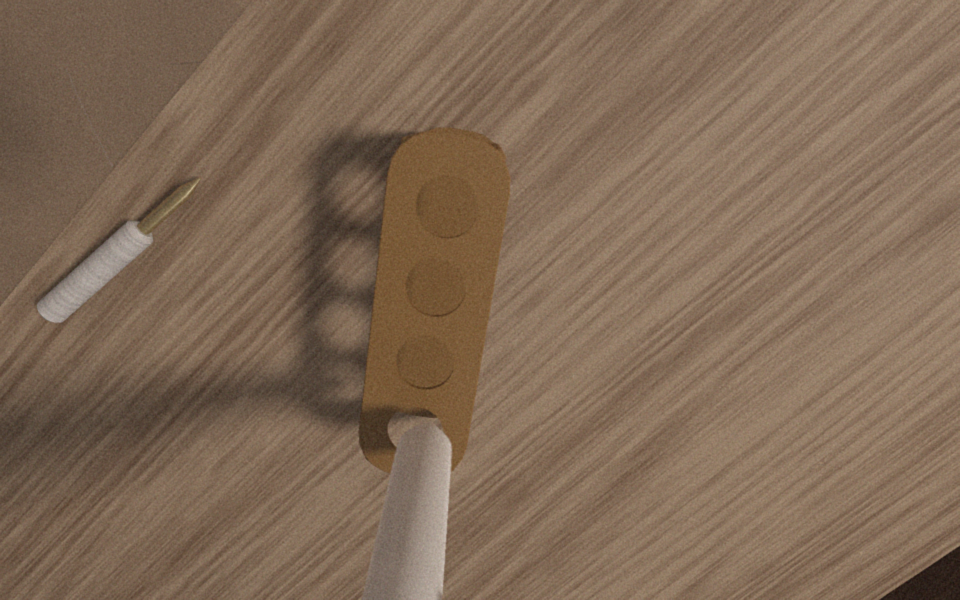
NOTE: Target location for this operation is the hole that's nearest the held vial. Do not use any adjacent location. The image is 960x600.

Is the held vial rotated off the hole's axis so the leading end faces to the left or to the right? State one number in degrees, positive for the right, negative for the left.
-1

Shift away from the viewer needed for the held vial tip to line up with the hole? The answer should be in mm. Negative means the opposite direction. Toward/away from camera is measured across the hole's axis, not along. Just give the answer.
4.3

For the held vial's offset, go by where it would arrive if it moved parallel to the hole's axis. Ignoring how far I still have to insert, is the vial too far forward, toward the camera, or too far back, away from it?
It's too far forward.

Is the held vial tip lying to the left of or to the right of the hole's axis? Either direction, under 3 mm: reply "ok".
right
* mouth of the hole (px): (415, 432)
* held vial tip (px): (427, 426)
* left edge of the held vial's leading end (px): (421, 425)
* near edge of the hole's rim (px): (419, 407)
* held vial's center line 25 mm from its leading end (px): (422, 464)
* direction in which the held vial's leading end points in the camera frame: [-0.01, -0.29, 0.96]
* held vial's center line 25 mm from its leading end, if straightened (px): (421, 464)
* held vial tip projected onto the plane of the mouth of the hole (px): (428, 423)
